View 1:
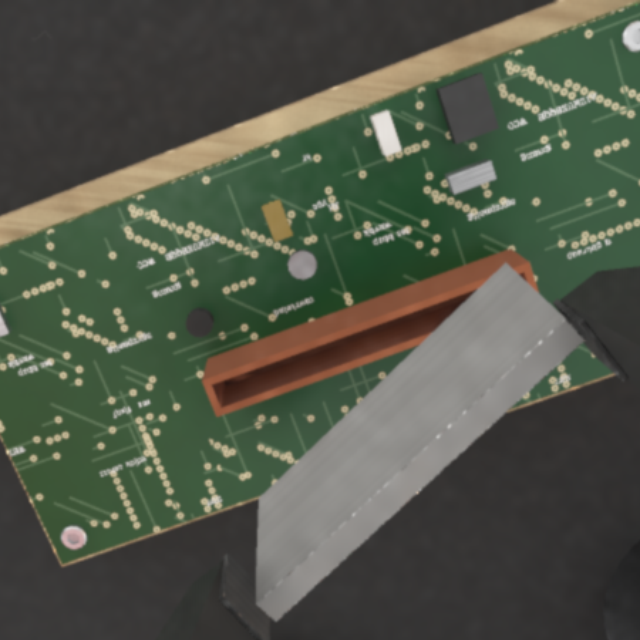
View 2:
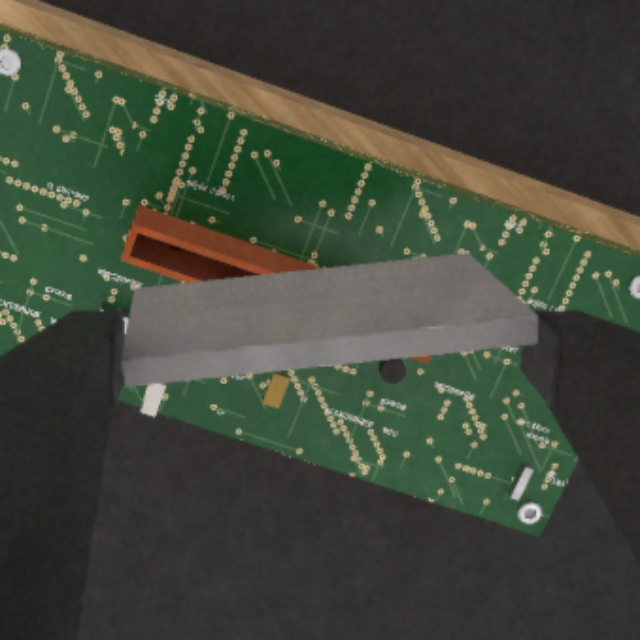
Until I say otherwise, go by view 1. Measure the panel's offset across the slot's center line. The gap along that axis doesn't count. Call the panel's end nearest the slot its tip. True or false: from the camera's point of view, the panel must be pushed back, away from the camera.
False
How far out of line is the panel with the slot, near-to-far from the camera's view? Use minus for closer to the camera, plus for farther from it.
+6.9 mm
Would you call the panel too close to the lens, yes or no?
No
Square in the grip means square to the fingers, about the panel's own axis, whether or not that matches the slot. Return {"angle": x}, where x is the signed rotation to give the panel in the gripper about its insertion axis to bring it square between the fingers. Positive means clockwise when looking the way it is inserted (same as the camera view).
{"angle": 6}
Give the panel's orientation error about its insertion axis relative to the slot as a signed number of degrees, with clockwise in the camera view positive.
-25°
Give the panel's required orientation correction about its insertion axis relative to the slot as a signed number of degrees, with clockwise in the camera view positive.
25°
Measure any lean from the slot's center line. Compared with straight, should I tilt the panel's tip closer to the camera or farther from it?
Farther from the camera.
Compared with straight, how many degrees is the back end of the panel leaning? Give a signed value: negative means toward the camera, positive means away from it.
+2°
